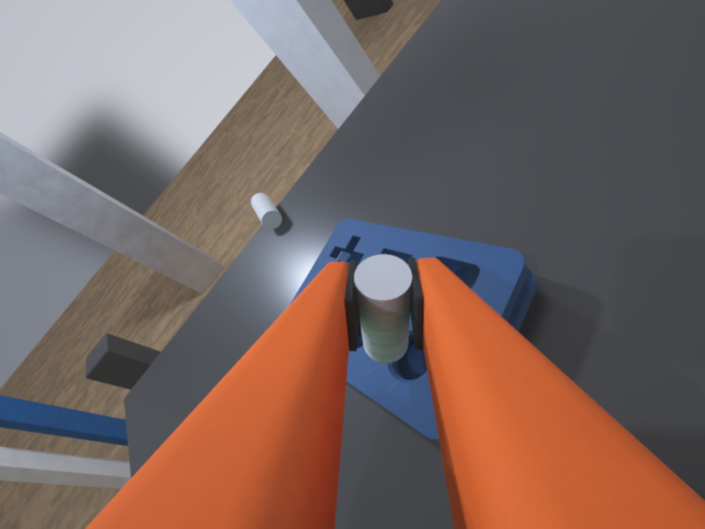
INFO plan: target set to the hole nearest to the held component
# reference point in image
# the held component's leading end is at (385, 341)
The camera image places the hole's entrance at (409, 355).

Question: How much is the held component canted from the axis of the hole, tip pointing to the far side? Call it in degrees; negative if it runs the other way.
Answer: +21.4
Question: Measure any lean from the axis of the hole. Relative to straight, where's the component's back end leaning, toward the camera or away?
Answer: It's leaning toward the camera.
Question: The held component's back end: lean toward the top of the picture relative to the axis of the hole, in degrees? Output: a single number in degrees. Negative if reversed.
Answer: +22.6
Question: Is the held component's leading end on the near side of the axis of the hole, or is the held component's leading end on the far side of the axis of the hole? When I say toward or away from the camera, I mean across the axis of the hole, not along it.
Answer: Far side
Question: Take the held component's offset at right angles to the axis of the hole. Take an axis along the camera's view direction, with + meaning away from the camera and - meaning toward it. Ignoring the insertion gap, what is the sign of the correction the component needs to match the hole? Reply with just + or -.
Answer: -
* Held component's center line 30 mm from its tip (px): (383, 292)
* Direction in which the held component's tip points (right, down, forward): [0.08, 0.66, 0.75]
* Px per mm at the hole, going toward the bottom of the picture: 2.7
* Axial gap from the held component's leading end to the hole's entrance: 15 mm
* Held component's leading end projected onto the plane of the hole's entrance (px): (406, 355)
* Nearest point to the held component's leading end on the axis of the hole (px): (389, 342)
